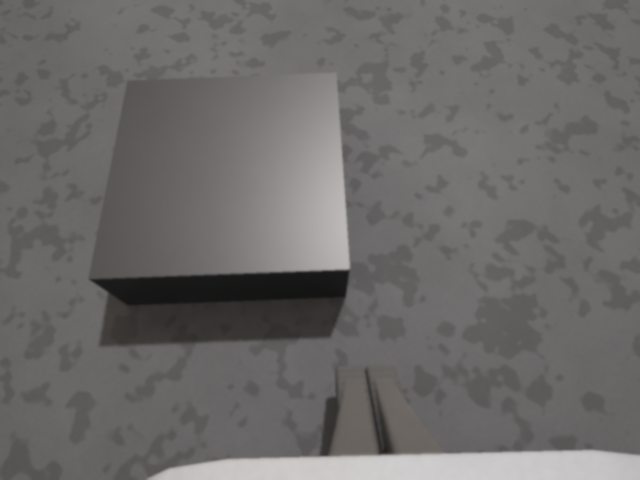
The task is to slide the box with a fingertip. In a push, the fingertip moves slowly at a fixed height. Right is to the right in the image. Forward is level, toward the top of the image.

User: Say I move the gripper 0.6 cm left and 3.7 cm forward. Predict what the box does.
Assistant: It slides, and turns counterclockwise by about 10° (seen from above).

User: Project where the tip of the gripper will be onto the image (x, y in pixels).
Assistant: [338, 248]

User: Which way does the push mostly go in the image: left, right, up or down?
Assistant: up

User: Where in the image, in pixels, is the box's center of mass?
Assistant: [234, 186]
